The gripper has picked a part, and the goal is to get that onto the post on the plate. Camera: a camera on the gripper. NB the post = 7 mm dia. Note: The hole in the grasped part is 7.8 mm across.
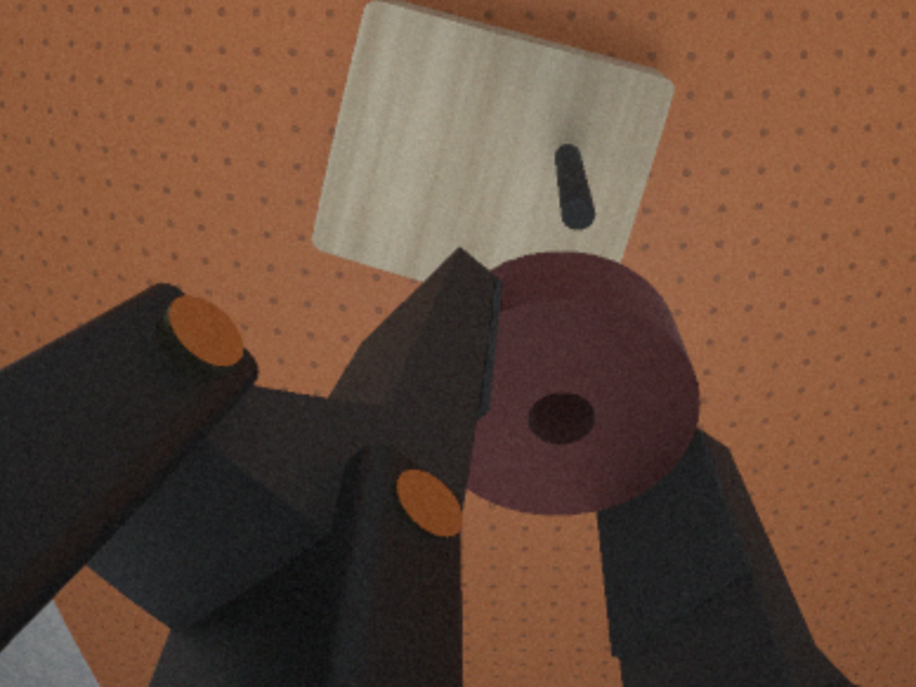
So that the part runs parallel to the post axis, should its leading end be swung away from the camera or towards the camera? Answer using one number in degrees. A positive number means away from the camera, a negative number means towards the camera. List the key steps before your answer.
If it were straight, the part would be seen about 31° from end-on
It's seen about 31° from end-on
Its back end leans 31 - 31 = 0°
Final answer: 0

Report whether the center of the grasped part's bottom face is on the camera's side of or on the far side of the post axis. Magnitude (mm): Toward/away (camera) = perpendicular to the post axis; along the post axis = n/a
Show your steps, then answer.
Leading end at (558, 358), post at (578, 214)
Gap along the axis ≈ 53.5 mm
Pushed straight on, it lands at (549, 223)
Its miss has a component of 5.8 px away from the camera
Scale that way ≈ 4.57 px/mm
Offset = 5.8 / 4.57 = 1.3 mm
Final answer: 1.3 mm to the far side

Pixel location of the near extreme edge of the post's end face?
(576, 198)

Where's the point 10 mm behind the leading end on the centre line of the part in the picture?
(560, 398)

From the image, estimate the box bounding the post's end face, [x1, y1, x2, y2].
[561, 198, 595, 230]

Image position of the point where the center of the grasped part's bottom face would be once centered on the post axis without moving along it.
(601, 344)
